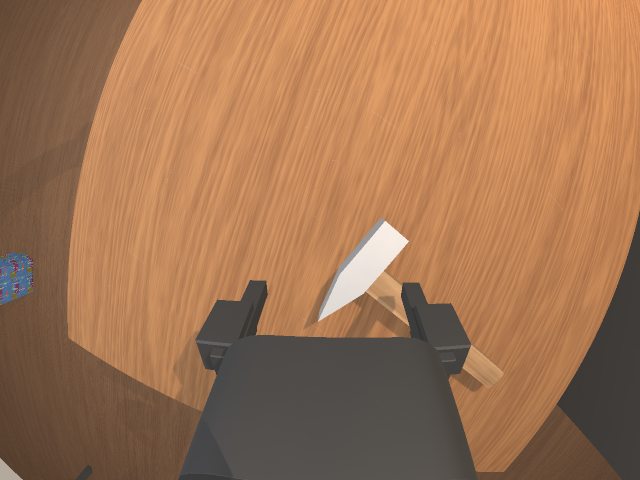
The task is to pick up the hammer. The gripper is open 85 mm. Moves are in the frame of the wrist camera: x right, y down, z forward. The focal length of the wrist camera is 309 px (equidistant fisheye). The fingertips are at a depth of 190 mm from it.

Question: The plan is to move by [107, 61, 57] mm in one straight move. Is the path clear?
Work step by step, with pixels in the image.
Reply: Path of the gripper's tip: [334, 289] to [450, 342]
Height above the table: 35 mm to -17 mm
After 42 mm, a finger hits the hammer at [318, 319].
Answer: No.

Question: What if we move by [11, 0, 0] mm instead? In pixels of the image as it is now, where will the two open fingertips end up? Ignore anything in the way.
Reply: [284, 288] and [418, 289]

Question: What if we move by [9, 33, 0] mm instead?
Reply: [281, 337] and [412, 338]
